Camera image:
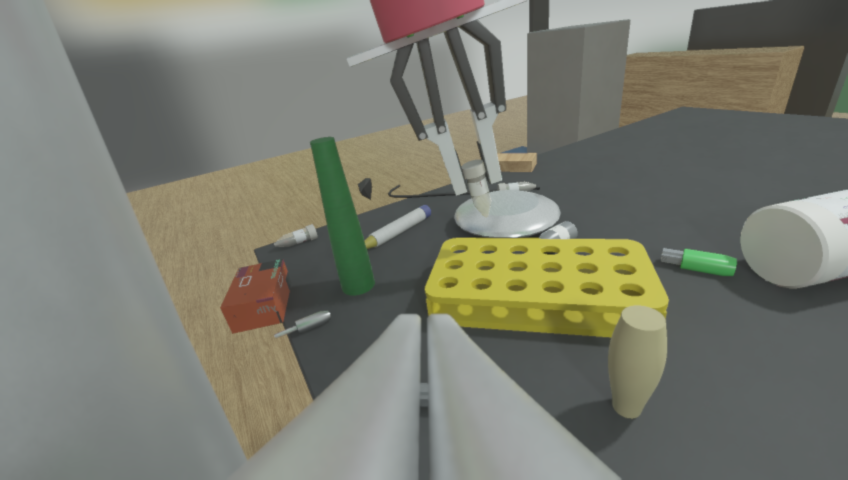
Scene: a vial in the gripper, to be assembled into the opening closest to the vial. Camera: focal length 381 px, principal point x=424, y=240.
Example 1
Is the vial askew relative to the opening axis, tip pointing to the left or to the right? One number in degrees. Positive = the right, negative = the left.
11
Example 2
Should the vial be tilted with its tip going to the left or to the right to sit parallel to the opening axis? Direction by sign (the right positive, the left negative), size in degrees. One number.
-11
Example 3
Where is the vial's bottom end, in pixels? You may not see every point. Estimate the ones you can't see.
x=486, y=216
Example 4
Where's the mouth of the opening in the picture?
x=488, y=249
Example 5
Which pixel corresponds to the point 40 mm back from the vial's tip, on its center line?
x=474, y=173
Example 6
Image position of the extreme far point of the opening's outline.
x=487, y=244
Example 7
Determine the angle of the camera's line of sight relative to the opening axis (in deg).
60 degrees
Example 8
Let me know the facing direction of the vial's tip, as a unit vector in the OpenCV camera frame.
[0.31, 0.83, 0.47]
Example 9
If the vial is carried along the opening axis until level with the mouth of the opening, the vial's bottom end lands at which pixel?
x=487, y=247
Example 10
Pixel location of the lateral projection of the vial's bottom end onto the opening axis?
x=486, y=218
